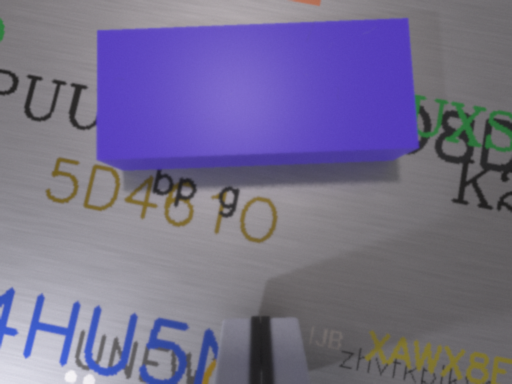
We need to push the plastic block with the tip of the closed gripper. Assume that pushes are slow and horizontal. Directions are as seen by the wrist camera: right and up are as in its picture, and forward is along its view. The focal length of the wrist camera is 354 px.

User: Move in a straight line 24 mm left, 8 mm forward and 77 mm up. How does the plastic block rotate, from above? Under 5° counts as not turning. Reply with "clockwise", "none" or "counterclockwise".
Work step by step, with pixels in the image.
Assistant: The push goes from (261, 352) to (179, 77).
In the image, it goes mostly up.
The center of mass is at (255, 99).
The push's line passes left of the center of mass.
Pushing up, left of the center of mass, turns it clockwise.
Answer: clockwise

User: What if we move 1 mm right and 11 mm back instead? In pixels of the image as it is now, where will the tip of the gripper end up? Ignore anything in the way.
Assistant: (265, 372)
